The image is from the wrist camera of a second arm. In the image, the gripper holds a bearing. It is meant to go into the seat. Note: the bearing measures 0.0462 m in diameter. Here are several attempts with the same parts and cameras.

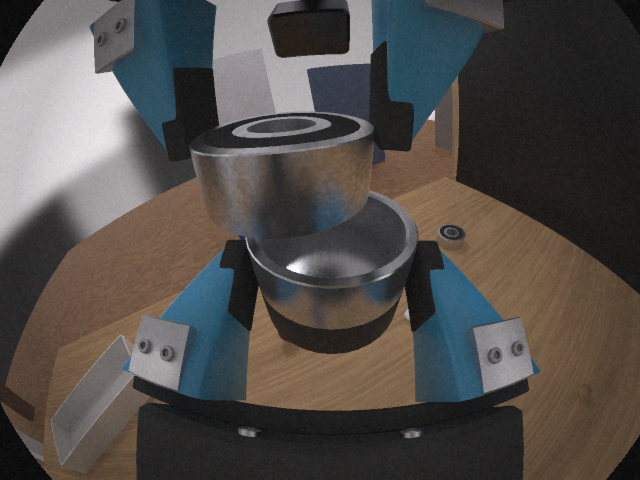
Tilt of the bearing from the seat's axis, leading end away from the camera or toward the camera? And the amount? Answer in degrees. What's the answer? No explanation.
2° away
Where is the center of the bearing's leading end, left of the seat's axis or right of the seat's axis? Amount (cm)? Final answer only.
1.31 cm left
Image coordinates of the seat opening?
(332, 220)
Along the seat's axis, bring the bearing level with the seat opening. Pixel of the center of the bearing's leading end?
(290, 222)

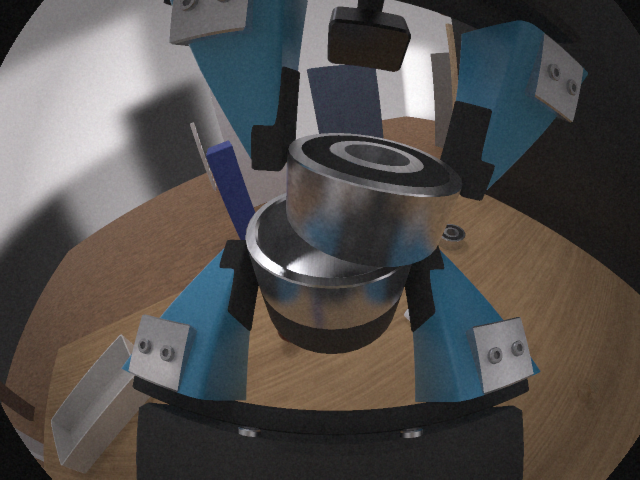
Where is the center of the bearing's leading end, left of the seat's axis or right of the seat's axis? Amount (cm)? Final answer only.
1.01 cm right
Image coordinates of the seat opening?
(332, 220)
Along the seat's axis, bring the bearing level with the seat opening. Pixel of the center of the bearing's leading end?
(364, 224)

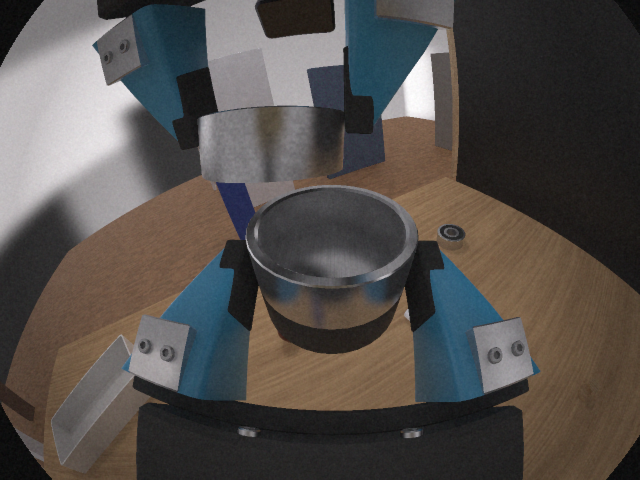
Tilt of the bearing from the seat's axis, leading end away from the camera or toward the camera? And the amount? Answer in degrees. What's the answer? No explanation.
10° toward
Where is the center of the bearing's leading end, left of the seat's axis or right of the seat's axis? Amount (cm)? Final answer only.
1.79 cm left
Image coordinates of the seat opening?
(332, 220)
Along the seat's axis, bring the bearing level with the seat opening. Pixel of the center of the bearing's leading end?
(277, 204)

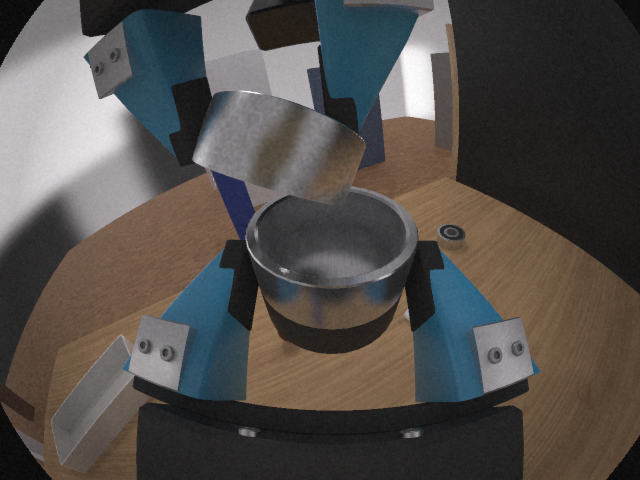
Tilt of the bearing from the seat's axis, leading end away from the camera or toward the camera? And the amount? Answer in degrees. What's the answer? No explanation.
19° toward
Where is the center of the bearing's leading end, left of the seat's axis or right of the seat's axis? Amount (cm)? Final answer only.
1.79 cm left
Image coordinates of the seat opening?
(332, 220)
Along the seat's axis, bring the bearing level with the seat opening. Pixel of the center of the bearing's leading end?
(275, 218)

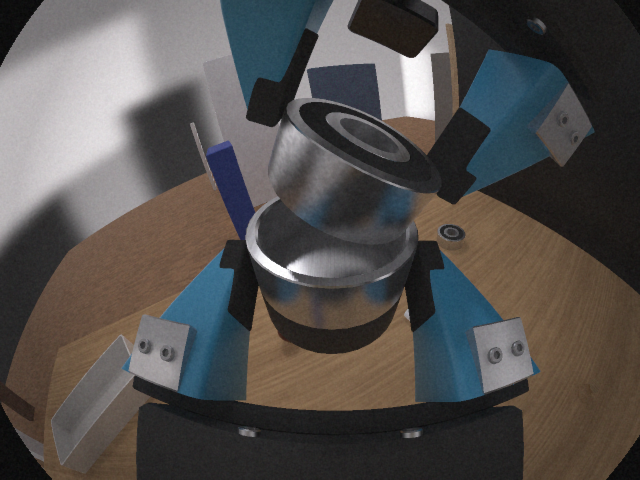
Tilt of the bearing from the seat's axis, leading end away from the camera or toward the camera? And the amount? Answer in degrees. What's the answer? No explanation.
10° away
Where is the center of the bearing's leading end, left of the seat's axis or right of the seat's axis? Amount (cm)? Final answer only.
0.33 cm right
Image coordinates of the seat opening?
(332, 220)
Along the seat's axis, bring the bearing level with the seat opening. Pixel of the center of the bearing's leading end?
(342, 213)

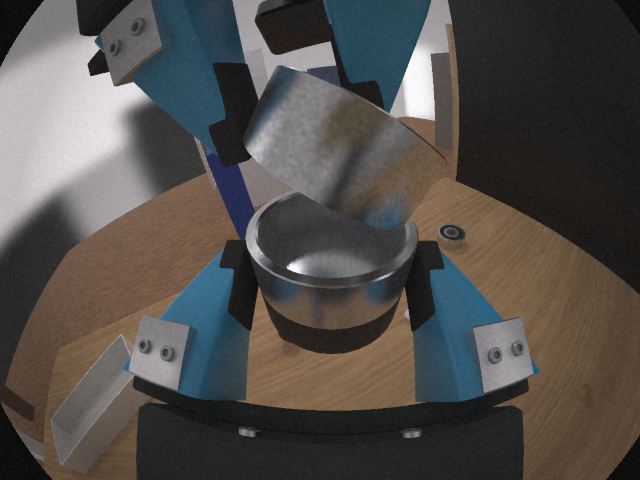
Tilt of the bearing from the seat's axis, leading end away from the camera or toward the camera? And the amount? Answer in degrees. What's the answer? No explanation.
5° toward
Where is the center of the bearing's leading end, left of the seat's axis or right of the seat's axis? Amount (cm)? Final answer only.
0.07 cm left
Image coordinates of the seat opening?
(332, 220)
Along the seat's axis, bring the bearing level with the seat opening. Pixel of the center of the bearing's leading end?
(329, 228)

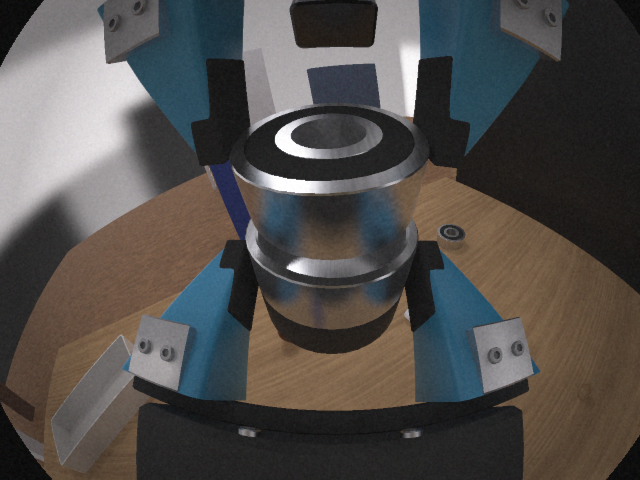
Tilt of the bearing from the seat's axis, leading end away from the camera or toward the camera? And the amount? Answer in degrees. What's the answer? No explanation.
13° away
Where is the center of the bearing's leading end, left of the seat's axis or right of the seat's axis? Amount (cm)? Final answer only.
0.01 cm left
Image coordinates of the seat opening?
(332, 220)
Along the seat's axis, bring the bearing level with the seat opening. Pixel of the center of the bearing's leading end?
(331, 224)

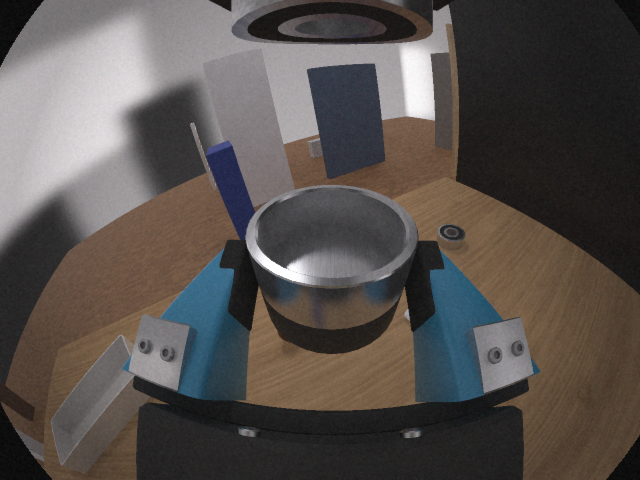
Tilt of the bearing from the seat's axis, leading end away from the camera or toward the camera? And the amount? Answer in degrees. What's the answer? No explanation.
0°
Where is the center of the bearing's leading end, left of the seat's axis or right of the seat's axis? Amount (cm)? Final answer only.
0.00 cm
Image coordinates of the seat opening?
(332, 220)
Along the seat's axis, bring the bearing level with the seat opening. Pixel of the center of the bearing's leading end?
(332, 220)
